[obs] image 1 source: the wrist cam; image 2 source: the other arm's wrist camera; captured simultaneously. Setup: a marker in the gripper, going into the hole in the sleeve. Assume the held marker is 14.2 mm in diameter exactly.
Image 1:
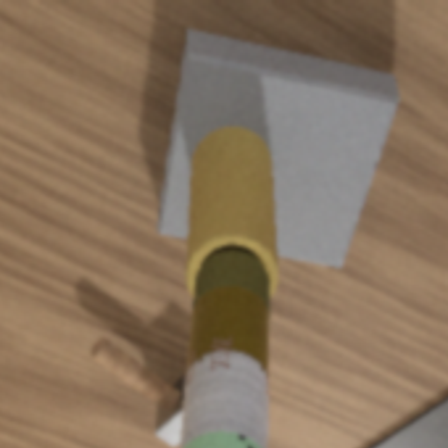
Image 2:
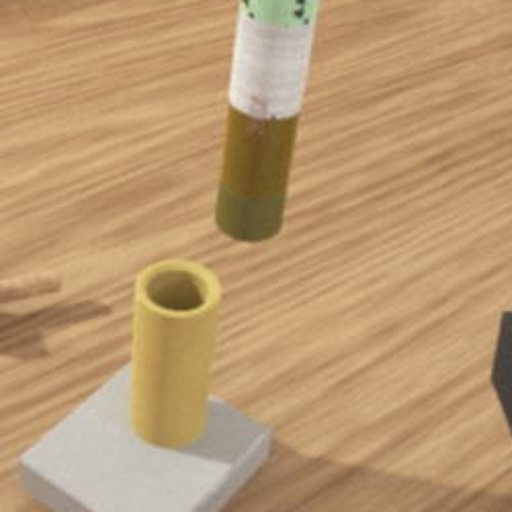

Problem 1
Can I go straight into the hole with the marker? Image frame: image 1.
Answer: Not yet. Shift the marker 14.4 mm farther from the camera. Then slide it straight in.
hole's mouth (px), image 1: (232, 278)
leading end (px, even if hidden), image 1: (232, 282)
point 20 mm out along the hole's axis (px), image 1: (232, 336)
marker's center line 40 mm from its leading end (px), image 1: (224, 426)
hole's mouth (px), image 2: (178, 286)
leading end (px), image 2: (247, 225)
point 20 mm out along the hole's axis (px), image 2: (184, 217)
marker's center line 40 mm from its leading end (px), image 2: (272, 54)
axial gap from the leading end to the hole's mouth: 23.2 mm
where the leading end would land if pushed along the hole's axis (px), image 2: (236, 306)
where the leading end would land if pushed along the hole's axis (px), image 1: (232, 214)

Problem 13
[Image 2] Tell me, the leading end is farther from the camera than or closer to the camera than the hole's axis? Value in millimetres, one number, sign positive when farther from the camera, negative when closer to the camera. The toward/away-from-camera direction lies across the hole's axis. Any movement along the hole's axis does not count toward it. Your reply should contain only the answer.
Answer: -4.7

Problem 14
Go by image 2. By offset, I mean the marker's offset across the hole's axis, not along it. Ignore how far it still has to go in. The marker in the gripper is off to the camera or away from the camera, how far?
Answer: To the camera, 4.7 mm.
